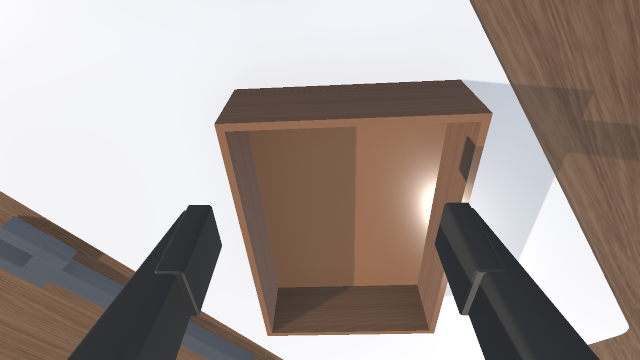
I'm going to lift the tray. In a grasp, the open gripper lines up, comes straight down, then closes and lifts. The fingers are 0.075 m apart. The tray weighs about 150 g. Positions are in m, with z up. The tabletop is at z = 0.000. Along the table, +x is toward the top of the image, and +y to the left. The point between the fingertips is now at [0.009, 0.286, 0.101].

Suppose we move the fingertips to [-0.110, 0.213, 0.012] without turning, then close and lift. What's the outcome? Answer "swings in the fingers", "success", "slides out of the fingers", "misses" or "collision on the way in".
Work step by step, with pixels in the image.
Open fingertips: [372, 260] and [472, 259]
Their height above the table: 0.012 m
Way in: clear.
The fingers overlap it by 0.032 m from their tips.
Width at the pads: 0.003 m
Once gripped, the pads press on it head-on.
Weight: about 150 g
Center of mass: [347, 220], 0.075 m horizontally from the middle of where it's gripped
The pads can hold that.
Answer: success
